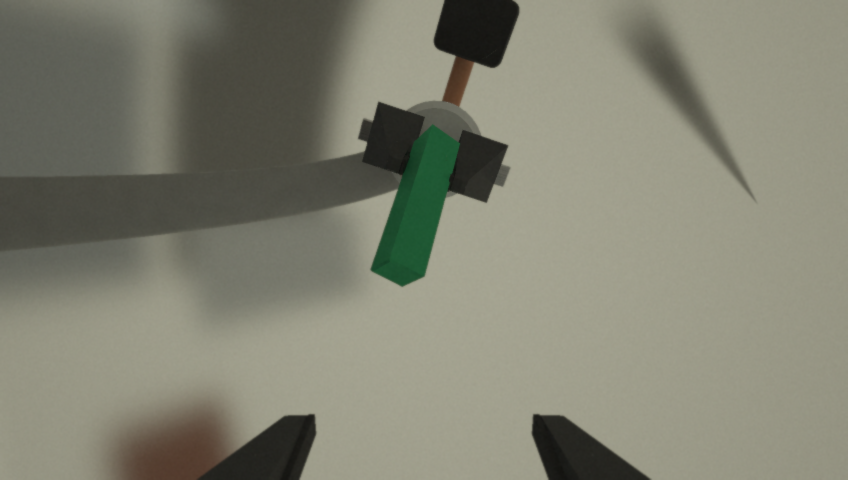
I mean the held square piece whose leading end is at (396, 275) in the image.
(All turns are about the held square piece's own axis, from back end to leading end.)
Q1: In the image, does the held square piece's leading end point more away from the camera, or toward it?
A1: Toward
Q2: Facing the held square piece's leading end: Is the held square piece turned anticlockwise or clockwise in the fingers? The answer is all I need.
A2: Clockwise
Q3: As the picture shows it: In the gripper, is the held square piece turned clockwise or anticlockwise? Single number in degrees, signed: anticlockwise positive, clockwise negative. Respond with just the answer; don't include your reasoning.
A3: -23
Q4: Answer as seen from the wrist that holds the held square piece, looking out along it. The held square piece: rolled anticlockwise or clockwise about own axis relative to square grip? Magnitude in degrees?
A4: Anticlockwise, 23 deg
